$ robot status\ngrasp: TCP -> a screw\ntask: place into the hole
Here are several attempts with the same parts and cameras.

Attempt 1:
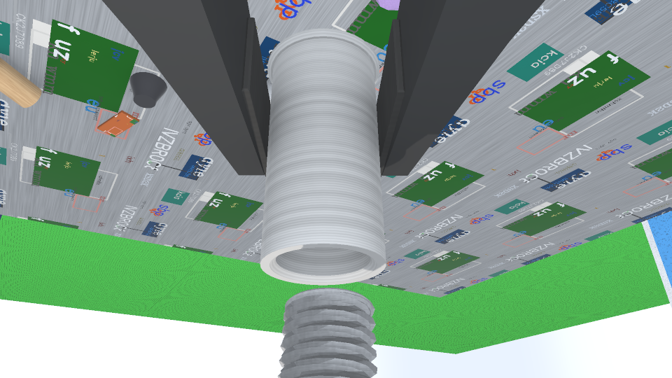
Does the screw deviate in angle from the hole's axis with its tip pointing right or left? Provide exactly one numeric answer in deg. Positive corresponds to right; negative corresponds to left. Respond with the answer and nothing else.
1
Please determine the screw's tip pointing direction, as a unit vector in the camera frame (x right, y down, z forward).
[0.01, -0.78, 0.62]

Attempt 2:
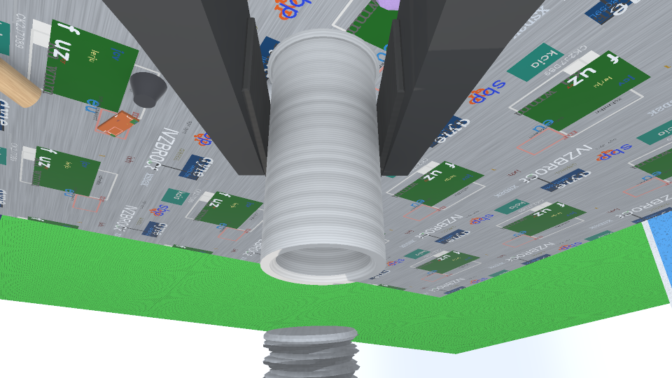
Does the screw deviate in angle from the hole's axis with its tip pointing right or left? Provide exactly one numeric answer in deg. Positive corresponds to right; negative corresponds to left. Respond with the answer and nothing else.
-2
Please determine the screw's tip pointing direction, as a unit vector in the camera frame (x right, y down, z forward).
[-0.03, -0.98, 0.18]

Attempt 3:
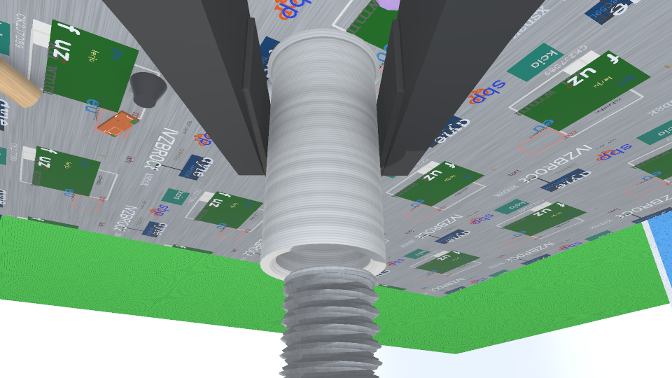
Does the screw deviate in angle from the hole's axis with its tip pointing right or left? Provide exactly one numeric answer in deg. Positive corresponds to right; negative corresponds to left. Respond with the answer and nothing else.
0
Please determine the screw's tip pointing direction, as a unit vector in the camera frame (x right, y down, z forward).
[-0.01, -0.88, 0.47]

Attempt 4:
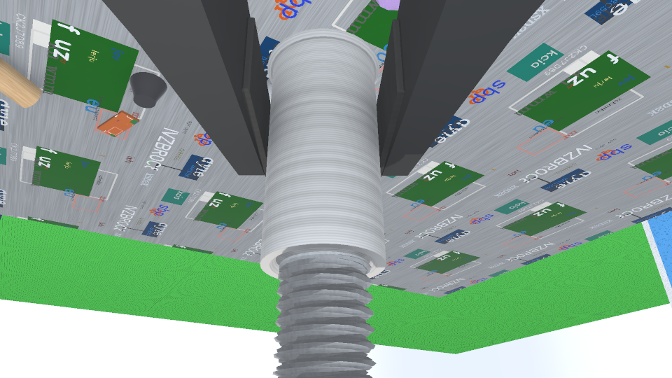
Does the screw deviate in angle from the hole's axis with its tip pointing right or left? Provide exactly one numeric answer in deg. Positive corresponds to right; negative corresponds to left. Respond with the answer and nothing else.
0
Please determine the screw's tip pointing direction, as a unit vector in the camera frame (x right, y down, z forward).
[-0.01, -0.88, 0.47]
